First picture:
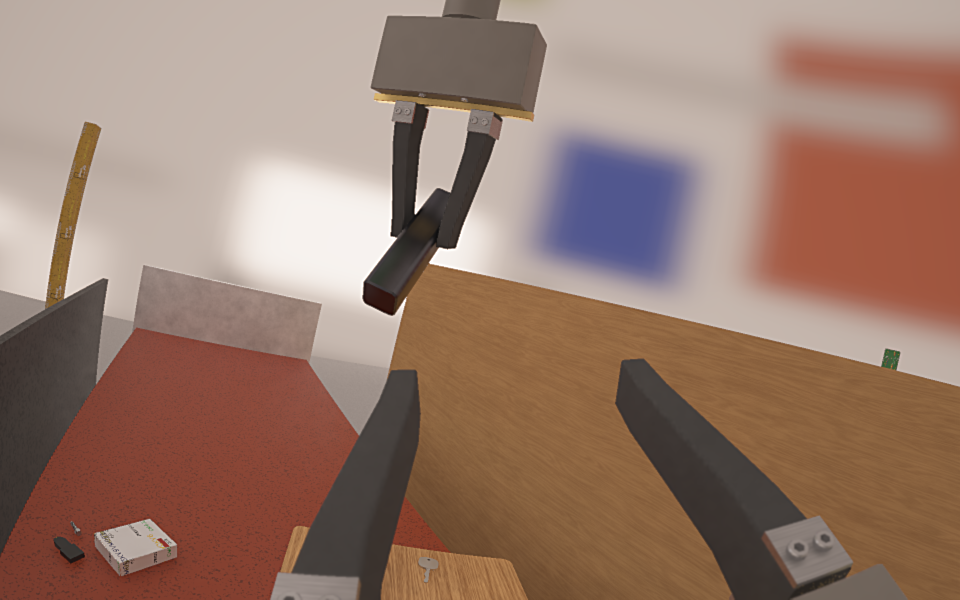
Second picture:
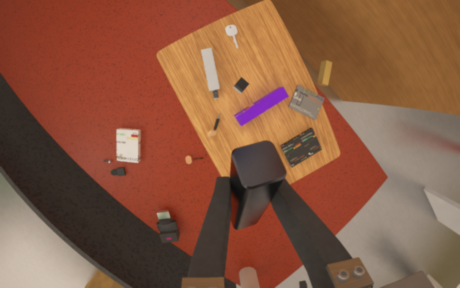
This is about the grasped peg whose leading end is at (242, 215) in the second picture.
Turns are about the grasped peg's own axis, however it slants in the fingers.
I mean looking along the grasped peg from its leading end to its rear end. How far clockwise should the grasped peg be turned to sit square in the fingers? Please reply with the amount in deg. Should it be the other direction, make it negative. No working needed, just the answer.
-15

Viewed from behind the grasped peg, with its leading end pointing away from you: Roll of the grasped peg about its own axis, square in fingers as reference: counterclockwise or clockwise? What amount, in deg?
15° counterclockwise

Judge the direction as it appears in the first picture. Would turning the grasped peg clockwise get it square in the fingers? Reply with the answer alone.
No

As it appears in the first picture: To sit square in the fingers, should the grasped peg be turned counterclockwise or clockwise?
Counterclockwise
